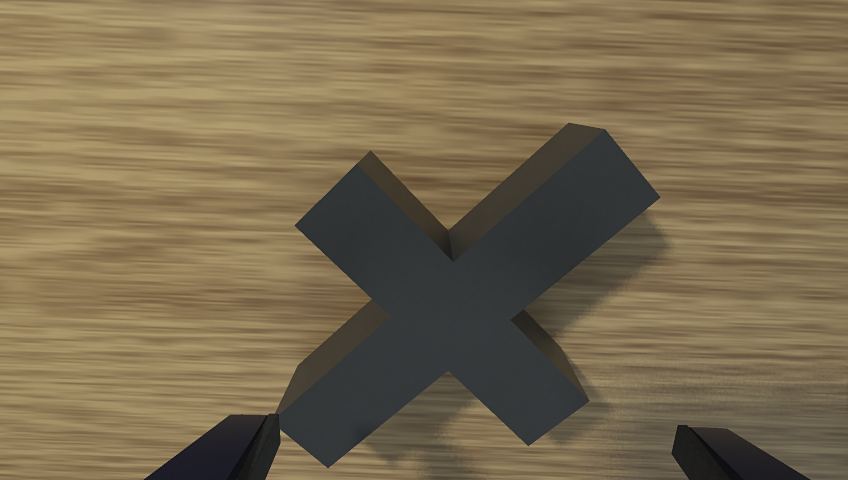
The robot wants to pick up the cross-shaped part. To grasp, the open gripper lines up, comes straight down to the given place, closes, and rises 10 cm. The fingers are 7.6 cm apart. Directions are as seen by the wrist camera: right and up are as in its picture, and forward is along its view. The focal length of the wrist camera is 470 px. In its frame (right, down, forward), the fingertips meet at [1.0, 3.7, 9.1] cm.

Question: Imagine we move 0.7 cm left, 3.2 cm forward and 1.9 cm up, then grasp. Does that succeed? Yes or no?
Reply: Yes

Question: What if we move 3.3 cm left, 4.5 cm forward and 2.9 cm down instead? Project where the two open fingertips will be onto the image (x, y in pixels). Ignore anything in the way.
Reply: [212, 464] and [475, 471]

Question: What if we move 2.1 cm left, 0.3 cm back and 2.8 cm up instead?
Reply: [162, 281] and [570, 293]

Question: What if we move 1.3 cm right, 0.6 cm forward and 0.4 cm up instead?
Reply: [354, 396] and [721, 407]

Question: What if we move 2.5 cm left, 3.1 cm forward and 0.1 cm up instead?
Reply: [219, 377] and [513, 385]

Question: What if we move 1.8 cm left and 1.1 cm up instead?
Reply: [187, 371] and [580, 382]

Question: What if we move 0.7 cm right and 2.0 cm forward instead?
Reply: [336, 393] and [658, 402]
